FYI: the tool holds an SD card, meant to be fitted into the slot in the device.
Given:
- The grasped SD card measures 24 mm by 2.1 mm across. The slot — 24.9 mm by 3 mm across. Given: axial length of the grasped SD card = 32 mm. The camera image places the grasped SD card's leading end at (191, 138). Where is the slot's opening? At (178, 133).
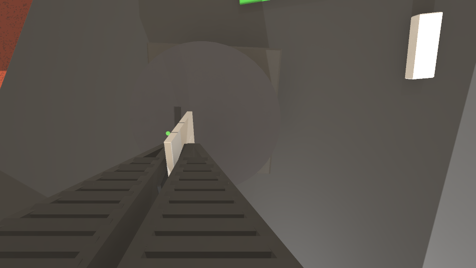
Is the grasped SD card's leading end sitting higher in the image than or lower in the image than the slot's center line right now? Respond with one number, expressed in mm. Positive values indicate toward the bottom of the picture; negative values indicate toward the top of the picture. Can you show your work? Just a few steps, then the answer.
Leading end at (191, 138), slot at (178, 133)
Gap along the axis ≈ 7.8 mm
Pushed straight in, it lands at (195, 133)
Its miss has a component of 0.5 px toward the top of the picture
Scale that way ≈ 2.09 px/mm
Offset = 0.5 / 2.09 = 0.2 mm
Answer: -0.2
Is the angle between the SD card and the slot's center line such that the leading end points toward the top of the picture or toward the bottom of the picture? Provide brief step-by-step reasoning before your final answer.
Leading end at (191, 138)
10 mm back along its center line: (187, 148)
If it were straight, that would be at (185, 146)
The difference has a component of 2.3 px toward the bottom of the picture
At about 2.45 px/mm, that's 2.3 / 2.45 = 0.9 mm
Its tail end leans asin(0.9 / 10) = 5° that way, so its leading end points toward the top of the picture
Answer: Up
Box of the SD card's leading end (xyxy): [187, 111, 196, 163]
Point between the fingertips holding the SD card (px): (181, 149)
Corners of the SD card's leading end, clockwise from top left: (187, 111), (192, 111), (196, 163), (191, 163)
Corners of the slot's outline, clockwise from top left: (174, 106), (180, 107), (181, 159), (175, 158)
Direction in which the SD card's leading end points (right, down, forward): [0.00, -0.36, 0.93]
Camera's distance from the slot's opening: 11.0 cm
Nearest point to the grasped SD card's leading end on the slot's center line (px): (172, 138)
